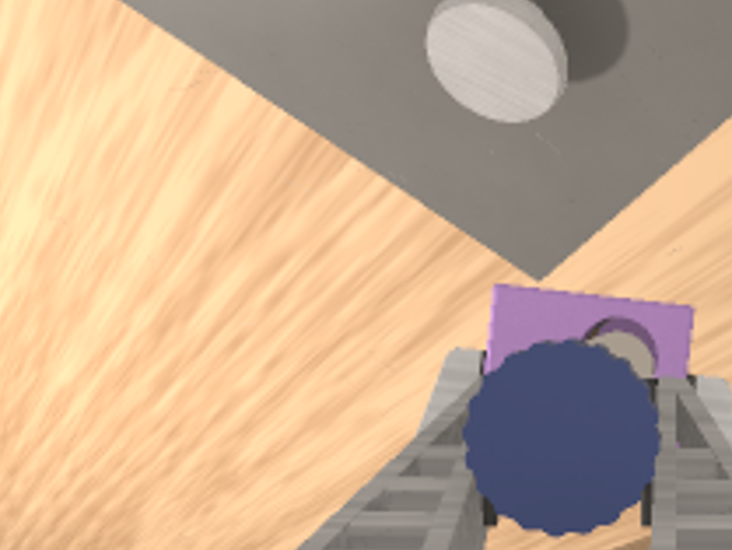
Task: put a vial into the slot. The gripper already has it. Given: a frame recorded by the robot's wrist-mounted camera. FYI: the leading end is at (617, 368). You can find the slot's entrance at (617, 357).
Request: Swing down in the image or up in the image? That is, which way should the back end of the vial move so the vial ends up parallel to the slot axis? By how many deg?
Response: 0 deg
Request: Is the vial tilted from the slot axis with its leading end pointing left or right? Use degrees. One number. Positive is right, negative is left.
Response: 0
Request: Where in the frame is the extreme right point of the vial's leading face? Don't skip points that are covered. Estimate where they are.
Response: (650, 368)
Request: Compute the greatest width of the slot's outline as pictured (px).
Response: 81
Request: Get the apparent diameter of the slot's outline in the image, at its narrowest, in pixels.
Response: 80
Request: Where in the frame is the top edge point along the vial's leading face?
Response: (617, 335)
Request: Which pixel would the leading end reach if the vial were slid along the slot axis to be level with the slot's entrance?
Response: (624, 360)
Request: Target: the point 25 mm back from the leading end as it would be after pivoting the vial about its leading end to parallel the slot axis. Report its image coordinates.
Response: (608, 377)
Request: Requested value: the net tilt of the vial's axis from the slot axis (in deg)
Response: 0
